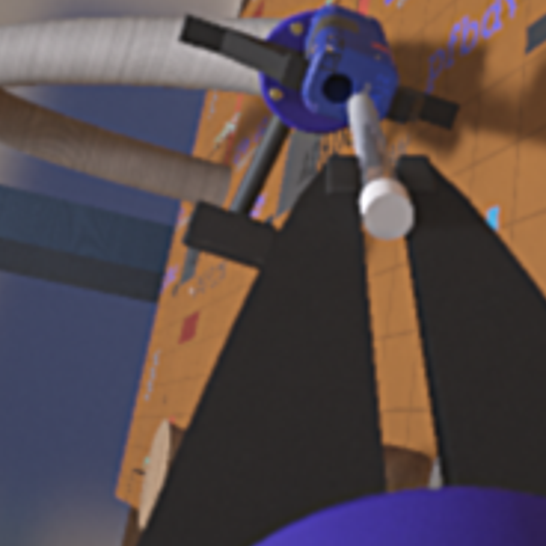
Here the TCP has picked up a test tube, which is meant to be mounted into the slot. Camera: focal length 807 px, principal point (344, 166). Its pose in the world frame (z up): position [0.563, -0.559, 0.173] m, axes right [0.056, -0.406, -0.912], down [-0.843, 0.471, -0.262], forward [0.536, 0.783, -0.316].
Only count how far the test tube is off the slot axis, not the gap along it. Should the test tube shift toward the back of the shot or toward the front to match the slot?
Toward the front
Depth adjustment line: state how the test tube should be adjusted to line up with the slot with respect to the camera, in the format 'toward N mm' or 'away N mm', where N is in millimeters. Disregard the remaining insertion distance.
toward 3.0 mm
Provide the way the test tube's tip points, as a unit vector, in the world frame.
[0.76, 0.62, -0.19]
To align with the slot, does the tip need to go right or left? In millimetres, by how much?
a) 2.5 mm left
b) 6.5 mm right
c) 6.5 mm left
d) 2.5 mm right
c
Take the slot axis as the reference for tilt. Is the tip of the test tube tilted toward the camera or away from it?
away
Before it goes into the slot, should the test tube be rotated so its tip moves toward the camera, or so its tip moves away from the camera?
It should be rotated so its tip moves toward the camera.
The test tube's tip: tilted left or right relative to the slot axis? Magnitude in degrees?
left, 1°
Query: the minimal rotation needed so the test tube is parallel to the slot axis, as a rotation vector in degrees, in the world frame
[0, -2, -6]
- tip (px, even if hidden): (361, 106)
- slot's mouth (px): (338, 89)
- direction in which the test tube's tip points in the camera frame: [-0.04, -0.29, 0.96]
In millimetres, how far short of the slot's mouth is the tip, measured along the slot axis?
Unclear at this size: probably 0 to 26 mm. A closer look would help.
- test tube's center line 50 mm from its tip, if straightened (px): (370, 168)
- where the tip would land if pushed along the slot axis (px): (359, 95)
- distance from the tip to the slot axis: 7.2 mm
